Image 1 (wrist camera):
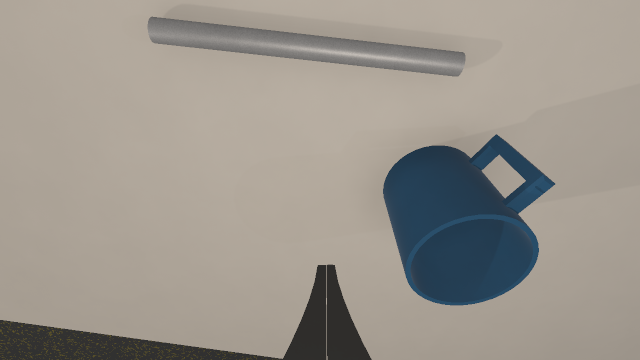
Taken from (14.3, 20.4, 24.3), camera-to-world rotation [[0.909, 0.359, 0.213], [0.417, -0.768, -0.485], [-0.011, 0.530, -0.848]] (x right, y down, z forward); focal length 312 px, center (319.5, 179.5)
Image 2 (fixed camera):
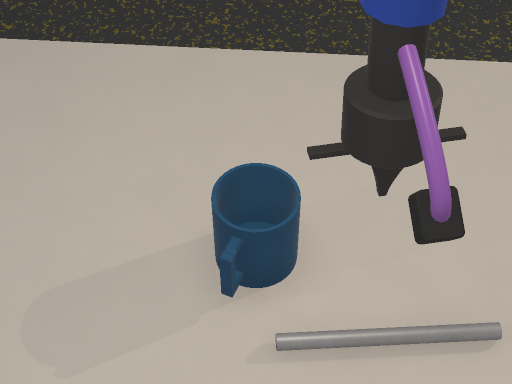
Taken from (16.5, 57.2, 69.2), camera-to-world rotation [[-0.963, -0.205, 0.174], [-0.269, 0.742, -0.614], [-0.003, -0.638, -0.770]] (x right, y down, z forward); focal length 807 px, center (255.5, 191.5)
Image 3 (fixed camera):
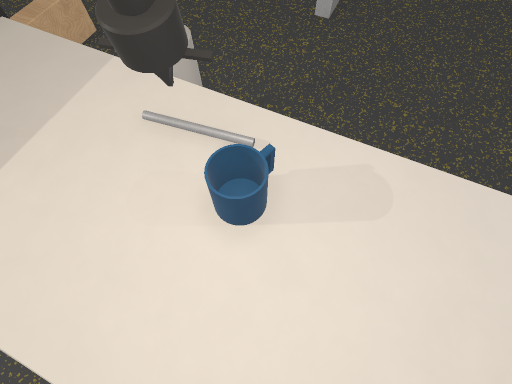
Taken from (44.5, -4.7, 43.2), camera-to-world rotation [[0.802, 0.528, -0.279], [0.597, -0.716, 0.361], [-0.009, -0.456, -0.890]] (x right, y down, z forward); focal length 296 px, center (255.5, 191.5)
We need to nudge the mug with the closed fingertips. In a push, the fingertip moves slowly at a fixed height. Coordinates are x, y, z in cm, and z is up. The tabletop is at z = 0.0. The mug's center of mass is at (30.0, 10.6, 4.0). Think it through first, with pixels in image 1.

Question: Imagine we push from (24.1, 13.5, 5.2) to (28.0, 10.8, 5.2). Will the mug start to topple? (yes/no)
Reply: Center of mass: (449, 209)
Path: (410, 160) to (434, 208)
The push is 5.2 cm up, and the edge of the base is 4.4 cm past the center of mass.
Tipping takes table friction over about 0.8, and most tables have less.
Answer: no
